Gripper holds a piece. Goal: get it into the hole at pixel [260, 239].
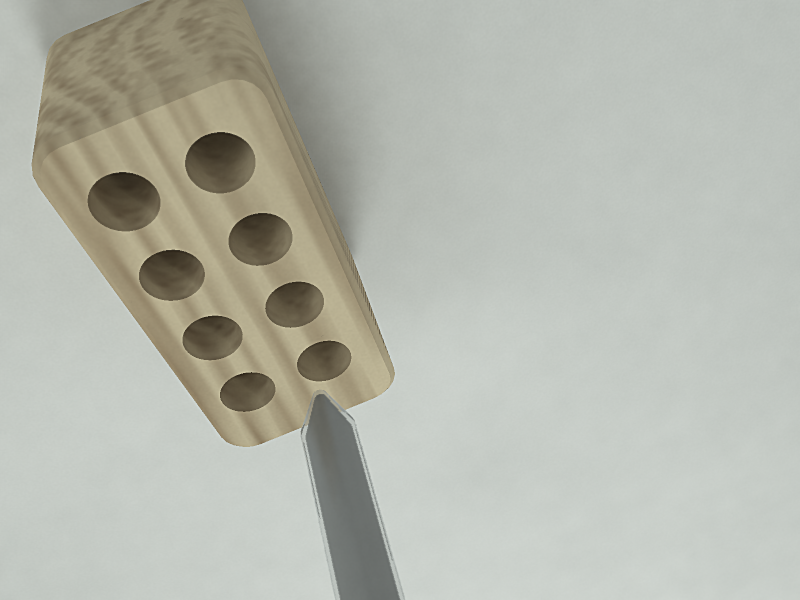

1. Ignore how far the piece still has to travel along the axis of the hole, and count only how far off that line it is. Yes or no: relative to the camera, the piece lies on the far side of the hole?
Yes
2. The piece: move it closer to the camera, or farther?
Closer
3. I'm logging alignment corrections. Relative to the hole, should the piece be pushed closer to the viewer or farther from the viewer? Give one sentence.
It should be pushed closer to the viewer.
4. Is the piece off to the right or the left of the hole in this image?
The right
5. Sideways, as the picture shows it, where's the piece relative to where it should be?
Too far right
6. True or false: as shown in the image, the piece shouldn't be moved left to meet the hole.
False
